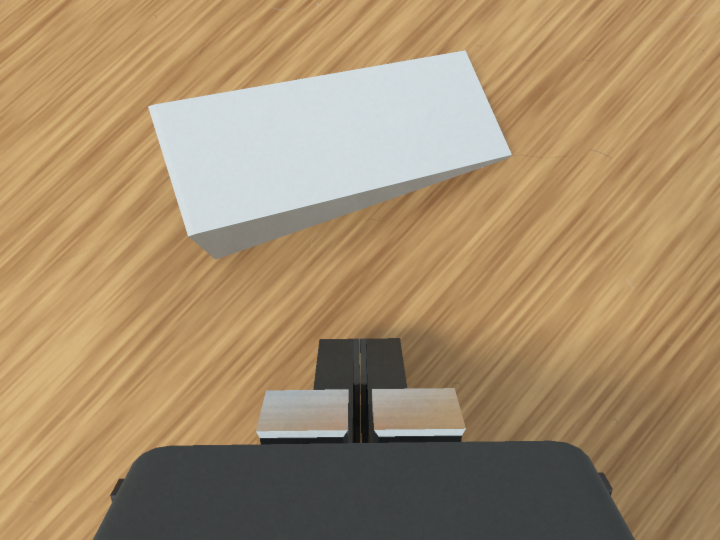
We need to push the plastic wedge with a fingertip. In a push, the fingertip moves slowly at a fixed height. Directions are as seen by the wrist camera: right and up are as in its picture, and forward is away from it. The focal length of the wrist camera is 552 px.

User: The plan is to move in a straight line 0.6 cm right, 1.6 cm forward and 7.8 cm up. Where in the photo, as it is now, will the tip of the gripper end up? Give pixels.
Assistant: (377, 134)

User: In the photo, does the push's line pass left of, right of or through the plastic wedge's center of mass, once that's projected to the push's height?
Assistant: Right of it

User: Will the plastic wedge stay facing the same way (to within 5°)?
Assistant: No

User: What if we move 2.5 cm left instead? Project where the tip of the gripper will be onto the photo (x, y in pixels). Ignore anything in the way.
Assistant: (279, 369)
